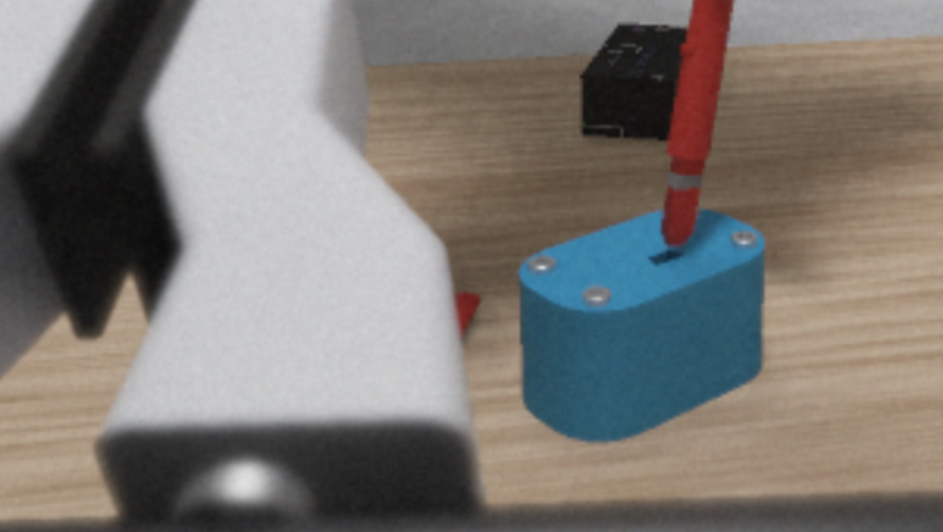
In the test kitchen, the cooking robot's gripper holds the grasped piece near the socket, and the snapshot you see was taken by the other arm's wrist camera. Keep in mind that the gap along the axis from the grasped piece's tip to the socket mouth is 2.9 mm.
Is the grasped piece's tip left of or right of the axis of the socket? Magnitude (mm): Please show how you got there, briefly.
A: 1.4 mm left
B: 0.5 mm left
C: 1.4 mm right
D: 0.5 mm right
Tip at (672, 244), socket at (664, 256)
Gap along the axis ≈ 2.9 mm
Pushed straight in, it lands at (672, 260)
Its miss has a component of 8.3 px right
Scale that way ≈ 6.0 px/mm
Offset = 8.3 / 6.0 = 1.4 mm
=> C
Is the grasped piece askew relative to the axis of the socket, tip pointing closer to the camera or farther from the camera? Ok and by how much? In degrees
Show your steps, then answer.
If it were straight, the grasped piece would be seen about 65° from end-on
It's seen about 74° from end-on
Its top leans 74 - 65 = 9° farther from the camera, so its tip points closer to the camera
=> closer, 9 deg
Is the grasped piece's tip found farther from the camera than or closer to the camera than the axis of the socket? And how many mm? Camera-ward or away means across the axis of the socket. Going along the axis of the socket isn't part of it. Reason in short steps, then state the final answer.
Tip at (672, 244), socket at (664, 256)
Gap along the axis ≈ 2.9 mm
Pushed straight in, it lands at (672, 260)
Its miss has a component of 4.4 px closer to the camera
Scale that way ≈ 2.65 px/mm
Offset = 4.4 / 2.65 = 1.7 mm
=> closer, 1.7 mm
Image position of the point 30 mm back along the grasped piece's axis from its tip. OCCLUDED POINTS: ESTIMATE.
(702, 68)
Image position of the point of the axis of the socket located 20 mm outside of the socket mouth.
(664, 144)
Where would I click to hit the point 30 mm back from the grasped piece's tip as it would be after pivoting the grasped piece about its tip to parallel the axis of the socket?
(673, 73)
